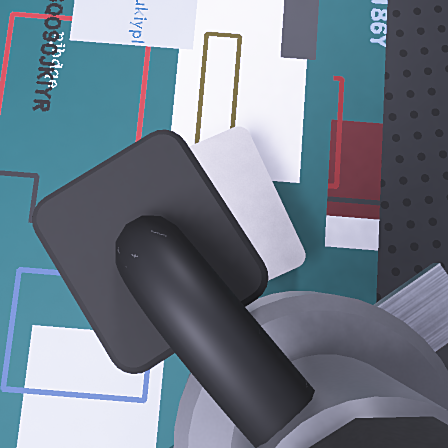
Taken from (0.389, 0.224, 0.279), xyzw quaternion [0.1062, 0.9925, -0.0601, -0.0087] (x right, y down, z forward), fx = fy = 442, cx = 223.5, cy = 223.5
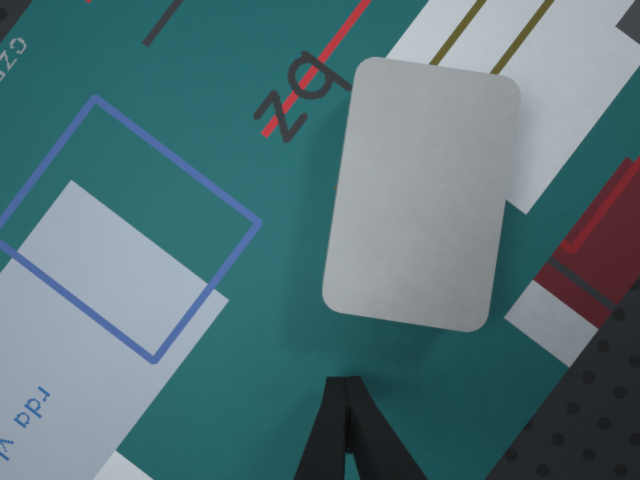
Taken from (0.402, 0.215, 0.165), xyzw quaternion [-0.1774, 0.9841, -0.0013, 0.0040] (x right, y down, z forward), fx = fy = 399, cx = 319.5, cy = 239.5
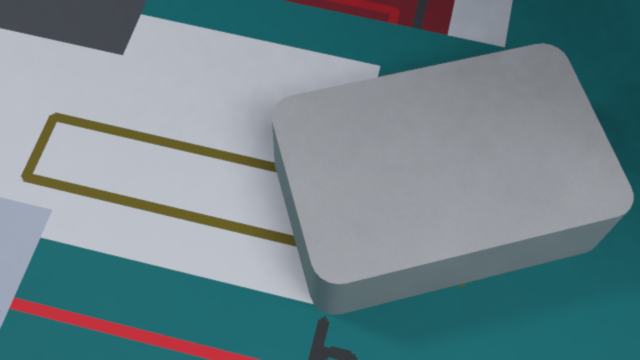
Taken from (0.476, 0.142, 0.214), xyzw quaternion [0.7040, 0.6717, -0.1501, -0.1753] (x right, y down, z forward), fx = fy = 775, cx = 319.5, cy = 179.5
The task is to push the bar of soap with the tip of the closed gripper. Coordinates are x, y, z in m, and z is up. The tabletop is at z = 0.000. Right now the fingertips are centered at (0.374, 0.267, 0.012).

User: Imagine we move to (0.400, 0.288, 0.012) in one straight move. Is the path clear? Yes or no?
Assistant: Yes

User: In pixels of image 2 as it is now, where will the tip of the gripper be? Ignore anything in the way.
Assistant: (262, 423)

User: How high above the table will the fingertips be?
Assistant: 0.012 m

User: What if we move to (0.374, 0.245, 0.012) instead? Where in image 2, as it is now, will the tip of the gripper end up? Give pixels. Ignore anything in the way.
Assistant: (364, 341)

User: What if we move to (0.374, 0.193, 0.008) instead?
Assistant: (409, 214)

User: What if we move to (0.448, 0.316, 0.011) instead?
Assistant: (120, 444)
